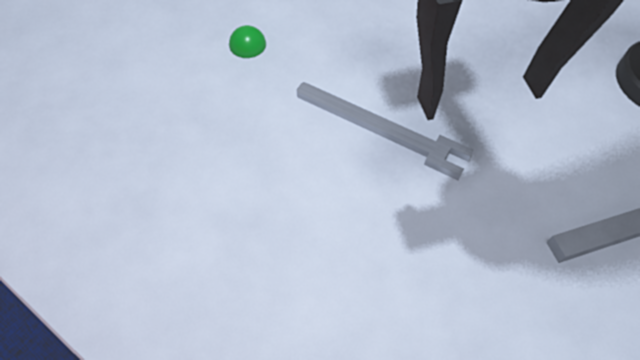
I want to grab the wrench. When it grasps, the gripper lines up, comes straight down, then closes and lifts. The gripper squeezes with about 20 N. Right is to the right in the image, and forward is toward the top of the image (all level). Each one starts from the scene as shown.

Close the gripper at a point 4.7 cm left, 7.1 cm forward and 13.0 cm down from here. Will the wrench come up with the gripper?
Yes.

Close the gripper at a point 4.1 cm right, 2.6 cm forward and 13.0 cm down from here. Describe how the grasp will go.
A finger catches its edge, and pushes it aside.

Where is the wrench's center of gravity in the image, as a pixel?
[386, 128]

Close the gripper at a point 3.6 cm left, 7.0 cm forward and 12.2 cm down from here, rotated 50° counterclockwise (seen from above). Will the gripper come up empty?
Yes.

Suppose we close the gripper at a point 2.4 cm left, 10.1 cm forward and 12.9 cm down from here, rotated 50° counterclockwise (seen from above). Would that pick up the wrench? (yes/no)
no

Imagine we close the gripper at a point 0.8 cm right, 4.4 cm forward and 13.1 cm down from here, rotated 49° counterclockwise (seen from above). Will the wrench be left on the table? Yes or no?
No
